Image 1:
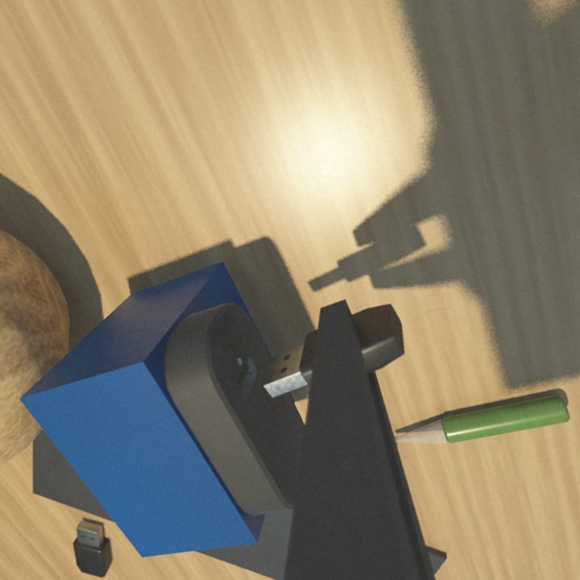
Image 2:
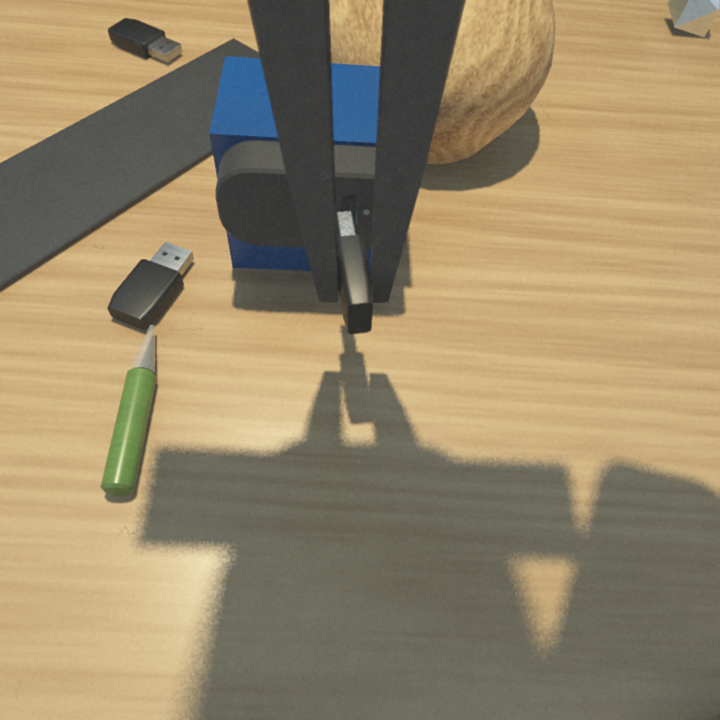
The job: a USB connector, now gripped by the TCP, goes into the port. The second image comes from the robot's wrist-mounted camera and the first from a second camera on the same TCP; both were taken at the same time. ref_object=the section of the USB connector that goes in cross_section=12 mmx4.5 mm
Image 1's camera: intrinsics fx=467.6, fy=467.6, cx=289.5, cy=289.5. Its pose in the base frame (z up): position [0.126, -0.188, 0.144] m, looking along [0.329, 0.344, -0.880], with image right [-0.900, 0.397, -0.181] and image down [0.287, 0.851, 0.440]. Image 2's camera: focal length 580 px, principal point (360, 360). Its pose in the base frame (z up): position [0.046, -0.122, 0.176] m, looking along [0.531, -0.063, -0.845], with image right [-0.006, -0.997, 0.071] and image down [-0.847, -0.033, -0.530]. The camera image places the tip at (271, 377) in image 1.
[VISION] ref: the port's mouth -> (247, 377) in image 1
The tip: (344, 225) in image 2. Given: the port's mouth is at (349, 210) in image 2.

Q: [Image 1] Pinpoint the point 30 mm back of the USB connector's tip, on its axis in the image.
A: (374, 336)

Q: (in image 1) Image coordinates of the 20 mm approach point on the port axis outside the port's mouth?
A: (315, 360)

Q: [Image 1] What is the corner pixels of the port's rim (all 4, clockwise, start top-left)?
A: (249, 356), (257, 371), (245, 400), (236, 384)

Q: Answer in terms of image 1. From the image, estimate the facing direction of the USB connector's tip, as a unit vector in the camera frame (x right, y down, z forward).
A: [-0.84, 0.39, 0.37]

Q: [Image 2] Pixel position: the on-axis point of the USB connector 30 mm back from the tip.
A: (357, 301)

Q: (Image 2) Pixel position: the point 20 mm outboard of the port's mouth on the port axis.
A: (349, 258)

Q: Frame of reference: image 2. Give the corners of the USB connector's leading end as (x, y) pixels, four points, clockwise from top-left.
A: (336, 211), (351, 210), (351, 238), (337, 239)

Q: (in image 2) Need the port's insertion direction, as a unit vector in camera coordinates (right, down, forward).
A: [-0.01, -0.85, 0.53]

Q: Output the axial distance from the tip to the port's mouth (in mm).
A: 6.6 mm

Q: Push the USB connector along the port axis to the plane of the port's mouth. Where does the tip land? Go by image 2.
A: (344, 210)

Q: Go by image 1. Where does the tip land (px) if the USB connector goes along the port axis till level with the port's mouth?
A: (250, 382)

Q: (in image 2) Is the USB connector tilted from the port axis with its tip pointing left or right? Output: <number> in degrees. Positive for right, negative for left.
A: -7

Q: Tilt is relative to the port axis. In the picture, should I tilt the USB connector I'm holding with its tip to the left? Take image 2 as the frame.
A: No

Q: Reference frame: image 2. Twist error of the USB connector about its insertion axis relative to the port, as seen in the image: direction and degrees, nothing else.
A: counterclockwise 3°

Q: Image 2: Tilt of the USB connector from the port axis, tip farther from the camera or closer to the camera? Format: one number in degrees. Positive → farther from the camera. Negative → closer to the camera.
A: 0

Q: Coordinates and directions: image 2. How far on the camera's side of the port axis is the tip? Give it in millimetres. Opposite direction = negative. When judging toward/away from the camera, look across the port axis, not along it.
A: 0.1
